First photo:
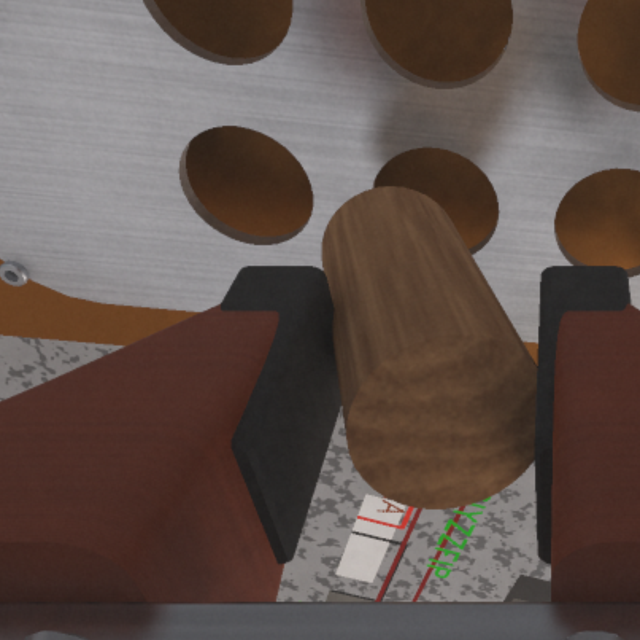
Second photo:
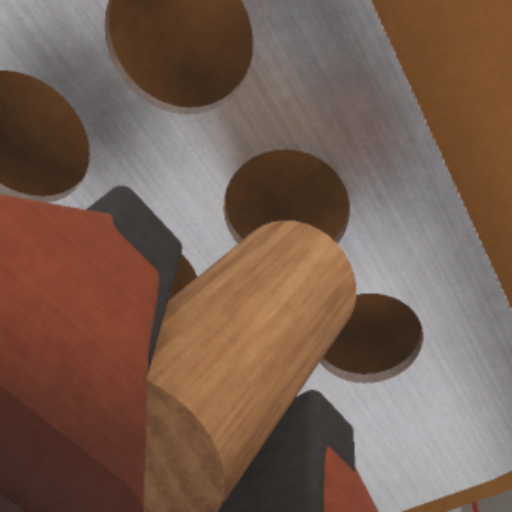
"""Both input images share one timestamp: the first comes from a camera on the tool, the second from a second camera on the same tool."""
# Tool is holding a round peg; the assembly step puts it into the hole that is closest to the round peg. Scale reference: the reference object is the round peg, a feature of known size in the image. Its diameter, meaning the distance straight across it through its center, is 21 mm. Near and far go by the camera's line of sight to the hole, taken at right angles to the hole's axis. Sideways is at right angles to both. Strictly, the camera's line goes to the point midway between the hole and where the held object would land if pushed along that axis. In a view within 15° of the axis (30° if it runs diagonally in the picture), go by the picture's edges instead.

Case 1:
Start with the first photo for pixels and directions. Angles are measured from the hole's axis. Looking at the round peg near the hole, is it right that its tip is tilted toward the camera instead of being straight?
No

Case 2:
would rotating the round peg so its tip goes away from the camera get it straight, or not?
no

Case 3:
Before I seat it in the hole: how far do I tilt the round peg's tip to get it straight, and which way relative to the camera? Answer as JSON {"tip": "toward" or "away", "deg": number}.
{"tip": "toward", "deg": 15.9}

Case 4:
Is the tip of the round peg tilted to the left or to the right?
The tip is tilted to the left.

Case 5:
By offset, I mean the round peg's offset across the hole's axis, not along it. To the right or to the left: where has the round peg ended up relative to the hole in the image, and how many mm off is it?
To the left, 5 mm

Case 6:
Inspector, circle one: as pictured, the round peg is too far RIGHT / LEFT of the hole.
Left
